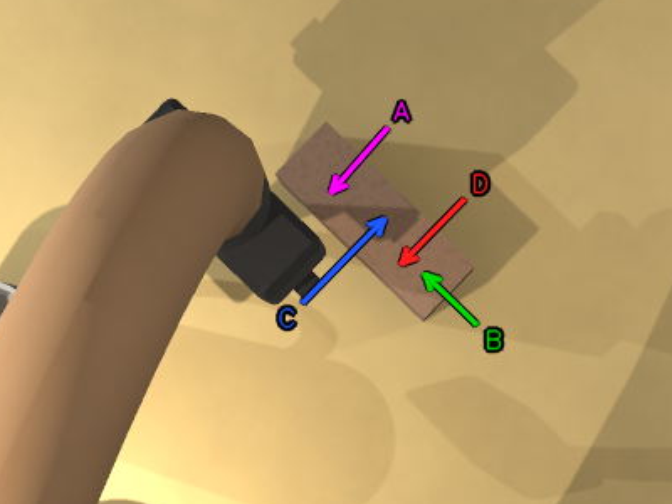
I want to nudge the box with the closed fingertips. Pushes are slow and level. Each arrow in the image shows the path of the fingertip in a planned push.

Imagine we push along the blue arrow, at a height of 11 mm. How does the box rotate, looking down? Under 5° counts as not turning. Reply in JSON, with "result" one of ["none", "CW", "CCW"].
{"result": "none"}
